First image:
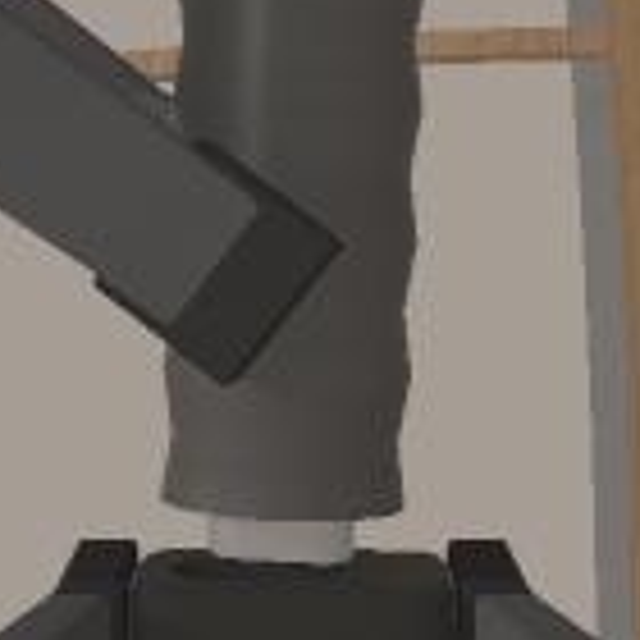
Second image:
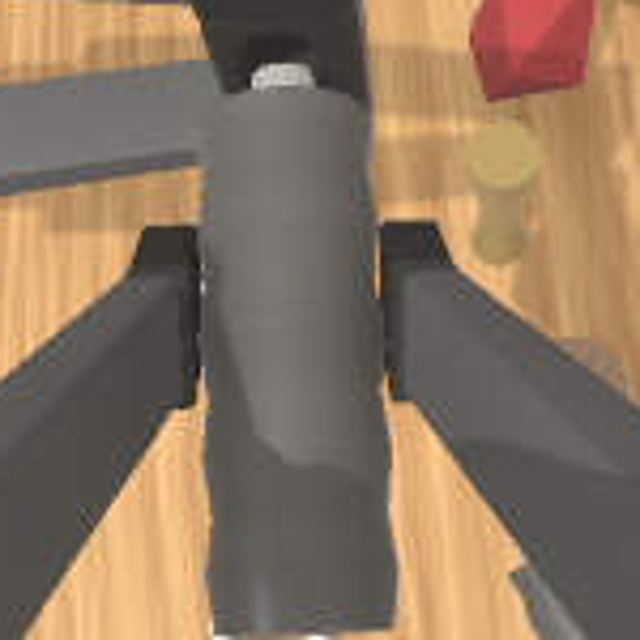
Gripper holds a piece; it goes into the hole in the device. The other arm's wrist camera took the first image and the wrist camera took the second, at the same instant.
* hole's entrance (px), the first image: [255, 568]
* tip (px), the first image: [280, 553]
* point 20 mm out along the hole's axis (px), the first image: [255, 408]
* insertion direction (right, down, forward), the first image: [0.00, 0.97, 0.25]
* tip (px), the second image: [282, 88]
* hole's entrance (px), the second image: [280, 67]
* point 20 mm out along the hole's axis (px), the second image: [282, 192]
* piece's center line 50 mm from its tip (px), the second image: [295, 421]
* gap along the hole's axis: 1.9 mm
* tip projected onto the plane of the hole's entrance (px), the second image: [282, 77]
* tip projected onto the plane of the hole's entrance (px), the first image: [280, 568]
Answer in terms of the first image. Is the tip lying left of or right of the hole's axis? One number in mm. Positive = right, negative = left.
+3.1
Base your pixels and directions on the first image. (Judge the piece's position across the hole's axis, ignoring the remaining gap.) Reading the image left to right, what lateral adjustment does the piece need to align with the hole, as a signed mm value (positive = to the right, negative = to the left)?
-3.1 mm
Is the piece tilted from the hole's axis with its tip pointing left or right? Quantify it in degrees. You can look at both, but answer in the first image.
left, 2°
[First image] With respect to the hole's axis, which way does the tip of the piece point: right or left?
left
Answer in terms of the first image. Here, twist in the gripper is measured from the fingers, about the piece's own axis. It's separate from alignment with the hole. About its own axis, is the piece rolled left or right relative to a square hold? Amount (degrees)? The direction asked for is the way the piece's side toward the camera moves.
0°
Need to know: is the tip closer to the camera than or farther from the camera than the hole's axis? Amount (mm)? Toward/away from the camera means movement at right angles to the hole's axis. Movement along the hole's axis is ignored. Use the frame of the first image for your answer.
closer, 0.2 mm
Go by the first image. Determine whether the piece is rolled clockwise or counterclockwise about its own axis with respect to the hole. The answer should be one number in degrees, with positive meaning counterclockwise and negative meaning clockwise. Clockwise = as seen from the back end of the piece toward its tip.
-6
